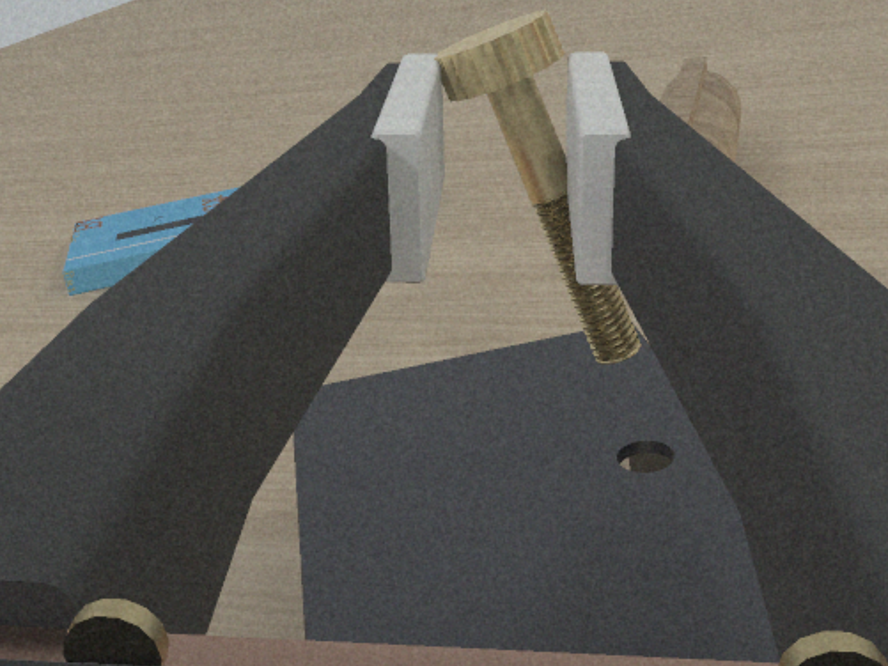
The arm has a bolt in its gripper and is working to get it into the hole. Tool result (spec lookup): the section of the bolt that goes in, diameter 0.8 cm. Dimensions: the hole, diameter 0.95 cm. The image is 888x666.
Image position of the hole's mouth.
(645, 456)

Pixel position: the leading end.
(618, 352)

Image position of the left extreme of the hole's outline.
(616, 458)

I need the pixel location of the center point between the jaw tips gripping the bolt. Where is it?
(504, 117)

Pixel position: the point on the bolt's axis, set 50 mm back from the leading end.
(503, 69)

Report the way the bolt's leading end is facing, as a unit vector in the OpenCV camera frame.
[0.39, 0.91, 0.17]

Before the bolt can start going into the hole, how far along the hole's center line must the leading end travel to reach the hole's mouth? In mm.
19.1 mm

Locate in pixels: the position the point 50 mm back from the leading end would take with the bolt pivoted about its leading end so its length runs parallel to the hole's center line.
(583, 53)

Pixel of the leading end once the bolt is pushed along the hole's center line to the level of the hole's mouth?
(630, 455)

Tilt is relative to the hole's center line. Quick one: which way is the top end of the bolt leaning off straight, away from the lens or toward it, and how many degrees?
Away from the lens, 4°

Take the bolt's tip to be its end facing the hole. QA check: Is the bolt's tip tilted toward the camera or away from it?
The tip is tilted 4° toward the camera.

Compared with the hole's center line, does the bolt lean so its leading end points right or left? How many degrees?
right, 14 deg

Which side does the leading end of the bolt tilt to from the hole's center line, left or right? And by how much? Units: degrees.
right, 14 deg
